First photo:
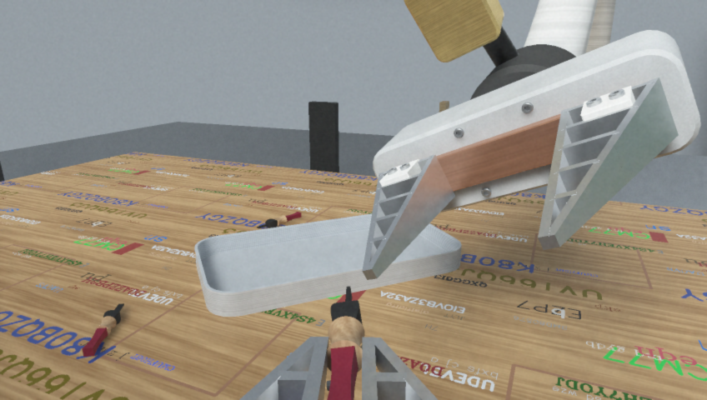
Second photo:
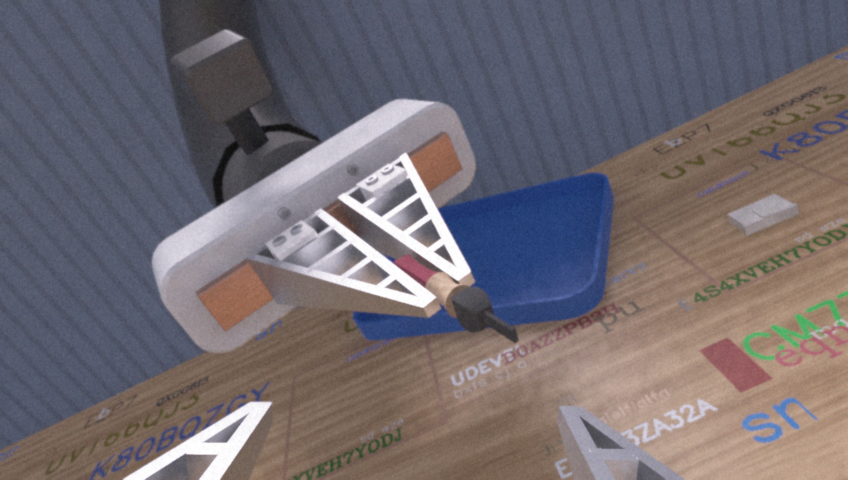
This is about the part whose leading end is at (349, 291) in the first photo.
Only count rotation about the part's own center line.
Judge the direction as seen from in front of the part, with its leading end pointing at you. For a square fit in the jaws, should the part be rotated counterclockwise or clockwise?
Counterclockwise

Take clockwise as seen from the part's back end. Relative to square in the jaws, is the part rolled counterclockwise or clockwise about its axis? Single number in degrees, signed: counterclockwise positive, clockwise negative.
8.3

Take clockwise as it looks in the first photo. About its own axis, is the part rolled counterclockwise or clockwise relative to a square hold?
Counterclockwise
